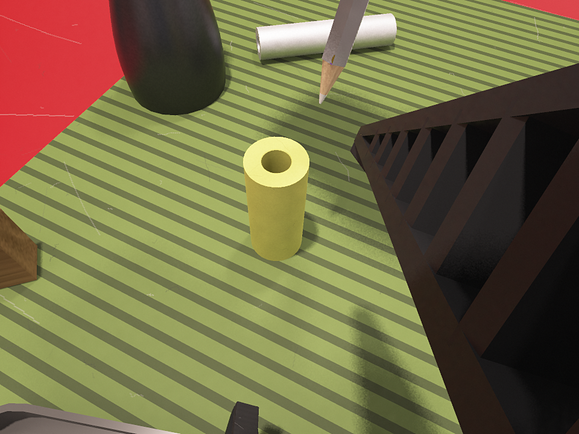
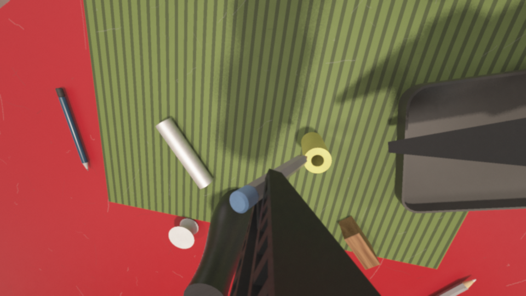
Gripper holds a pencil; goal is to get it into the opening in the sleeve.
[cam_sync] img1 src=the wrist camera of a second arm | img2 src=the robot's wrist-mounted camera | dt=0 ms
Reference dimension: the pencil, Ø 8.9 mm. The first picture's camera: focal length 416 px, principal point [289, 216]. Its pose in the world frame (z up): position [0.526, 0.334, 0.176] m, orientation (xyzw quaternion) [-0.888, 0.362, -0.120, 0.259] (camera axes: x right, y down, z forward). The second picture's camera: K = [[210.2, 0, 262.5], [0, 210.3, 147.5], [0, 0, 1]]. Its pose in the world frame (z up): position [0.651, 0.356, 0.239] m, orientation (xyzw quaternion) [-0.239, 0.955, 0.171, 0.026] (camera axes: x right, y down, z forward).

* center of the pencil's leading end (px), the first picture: [320, 103]

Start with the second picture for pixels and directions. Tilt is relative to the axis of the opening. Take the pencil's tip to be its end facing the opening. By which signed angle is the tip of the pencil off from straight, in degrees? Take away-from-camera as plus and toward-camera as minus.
+14°

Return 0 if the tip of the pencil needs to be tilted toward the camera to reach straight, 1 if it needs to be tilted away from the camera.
0
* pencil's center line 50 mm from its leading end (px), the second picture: [283, 172]

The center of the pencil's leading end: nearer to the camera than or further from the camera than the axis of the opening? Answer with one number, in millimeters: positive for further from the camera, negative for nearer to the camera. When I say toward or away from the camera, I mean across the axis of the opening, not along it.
-14.6

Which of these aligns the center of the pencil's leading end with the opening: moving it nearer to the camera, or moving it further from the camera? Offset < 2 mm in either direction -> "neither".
further
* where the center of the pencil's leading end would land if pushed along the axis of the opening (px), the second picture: [305, 148]
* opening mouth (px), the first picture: [276, 160]
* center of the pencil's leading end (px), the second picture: [306, 156]
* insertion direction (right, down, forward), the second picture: [0.13, -0.31, 0.94]
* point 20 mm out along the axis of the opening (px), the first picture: [276, 121]
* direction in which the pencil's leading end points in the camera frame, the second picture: [0.46, -0.15, 0.88]
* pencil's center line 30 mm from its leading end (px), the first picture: [351, 10]
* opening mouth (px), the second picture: [317, 160]
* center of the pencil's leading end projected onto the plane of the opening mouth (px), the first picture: [315, 147]
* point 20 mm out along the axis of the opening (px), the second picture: [320, 169]

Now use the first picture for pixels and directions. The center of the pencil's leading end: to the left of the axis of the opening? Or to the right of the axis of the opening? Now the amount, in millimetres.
right, 14.3 mm

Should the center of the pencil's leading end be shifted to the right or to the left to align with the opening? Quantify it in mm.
left, 14.3 mm
